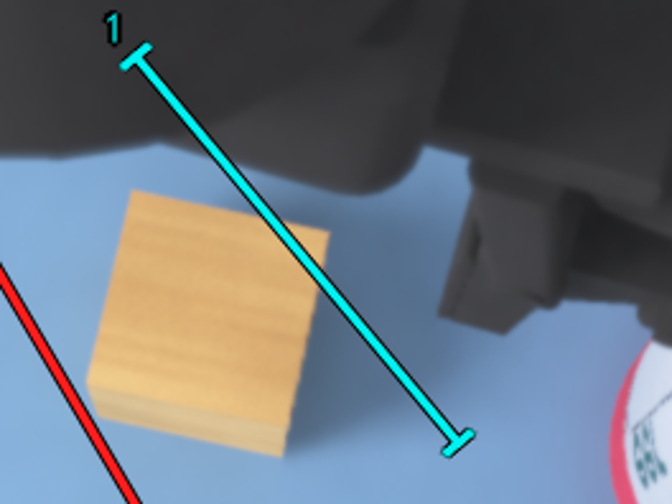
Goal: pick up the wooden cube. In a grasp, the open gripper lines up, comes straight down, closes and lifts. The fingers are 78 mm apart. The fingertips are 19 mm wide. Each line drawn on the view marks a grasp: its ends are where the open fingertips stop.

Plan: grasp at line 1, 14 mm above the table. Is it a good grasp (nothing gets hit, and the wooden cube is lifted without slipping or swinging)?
No
